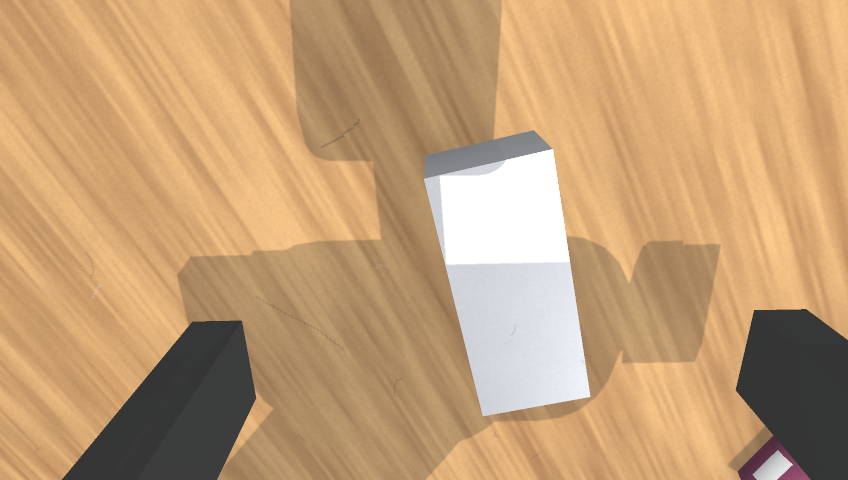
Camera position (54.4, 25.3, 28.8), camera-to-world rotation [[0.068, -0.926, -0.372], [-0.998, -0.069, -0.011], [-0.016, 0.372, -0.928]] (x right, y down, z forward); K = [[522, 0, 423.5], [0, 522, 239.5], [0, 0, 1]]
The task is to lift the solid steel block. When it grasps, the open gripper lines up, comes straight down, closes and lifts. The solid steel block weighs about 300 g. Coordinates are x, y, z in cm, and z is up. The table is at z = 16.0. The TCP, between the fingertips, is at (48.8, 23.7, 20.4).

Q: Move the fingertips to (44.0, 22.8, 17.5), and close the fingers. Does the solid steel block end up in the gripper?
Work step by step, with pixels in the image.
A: Open fingertips: (327, 442) and (666, 438)
Their height above the table: 1.5 cm
Way in: clear.
Between the pads: nothing. They close 0.5 cm to the side of it.
Answer: No.
